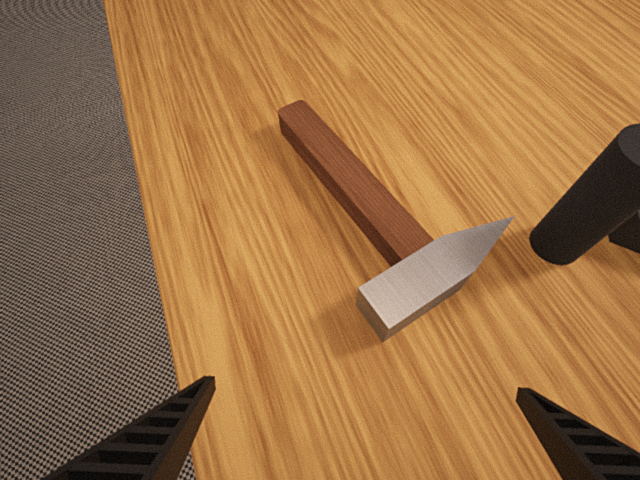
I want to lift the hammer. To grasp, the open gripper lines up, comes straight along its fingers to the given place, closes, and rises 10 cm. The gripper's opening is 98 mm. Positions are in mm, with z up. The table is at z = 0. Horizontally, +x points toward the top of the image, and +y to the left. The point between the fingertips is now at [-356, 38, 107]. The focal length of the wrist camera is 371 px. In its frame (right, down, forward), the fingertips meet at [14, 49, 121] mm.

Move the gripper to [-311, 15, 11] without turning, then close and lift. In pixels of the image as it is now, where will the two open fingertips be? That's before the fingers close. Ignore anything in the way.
[305, 331] and [467, 336]

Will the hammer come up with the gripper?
No.
